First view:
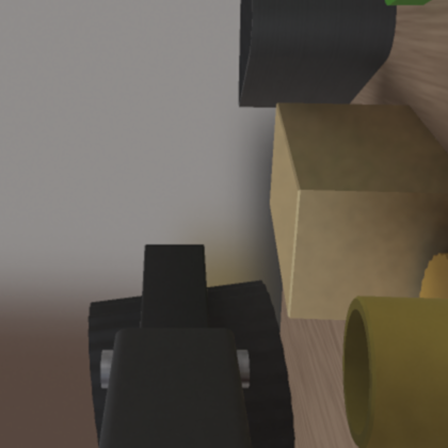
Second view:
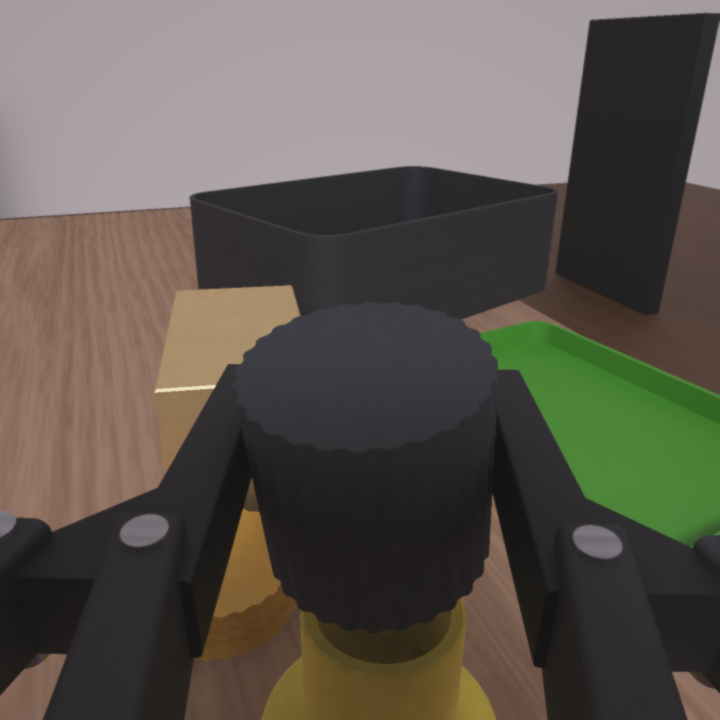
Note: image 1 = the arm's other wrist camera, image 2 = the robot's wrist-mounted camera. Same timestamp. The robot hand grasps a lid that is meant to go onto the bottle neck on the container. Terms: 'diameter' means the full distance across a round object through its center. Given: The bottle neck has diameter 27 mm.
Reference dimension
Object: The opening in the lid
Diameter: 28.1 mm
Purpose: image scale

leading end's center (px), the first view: (273, 371)

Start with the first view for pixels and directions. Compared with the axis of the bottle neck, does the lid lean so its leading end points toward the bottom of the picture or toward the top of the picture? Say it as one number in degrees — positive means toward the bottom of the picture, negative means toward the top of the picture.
-9

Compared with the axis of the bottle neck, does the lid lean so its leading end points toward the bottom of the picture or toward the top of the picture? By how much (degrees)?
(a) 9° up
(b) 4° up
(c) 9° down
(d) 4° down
a
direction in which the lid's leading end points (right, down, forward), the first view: [0.99, -0.13, 0.02]

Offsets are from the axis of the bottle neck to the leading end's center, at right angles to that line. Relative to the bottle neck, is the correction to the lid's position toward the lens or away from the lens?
Toward the lens

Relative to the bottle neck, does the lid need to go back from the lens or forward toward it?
Forward toward the lens, 1 mm.
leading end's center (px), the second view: (378, 535)
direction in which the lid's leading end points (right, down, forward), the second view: [0.07, 0.83, 0.55]
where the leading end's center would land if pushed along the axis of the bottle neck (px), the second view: (376, 607)

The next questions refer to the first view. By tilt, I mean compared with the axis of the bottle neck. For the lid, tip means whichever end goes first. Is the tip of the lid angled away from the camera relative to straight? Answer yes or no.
yes
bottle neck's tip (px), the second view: (383, 607)
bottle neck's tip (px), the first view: (355, 370)
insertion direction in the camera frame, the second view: [-0.01, 0.91, 0.42]
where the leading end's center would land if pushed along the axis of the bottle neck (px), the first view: (355, 375)
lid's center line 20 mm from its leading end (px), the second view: (370, 435)
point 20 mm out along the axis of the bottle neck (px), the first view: (244, 366)
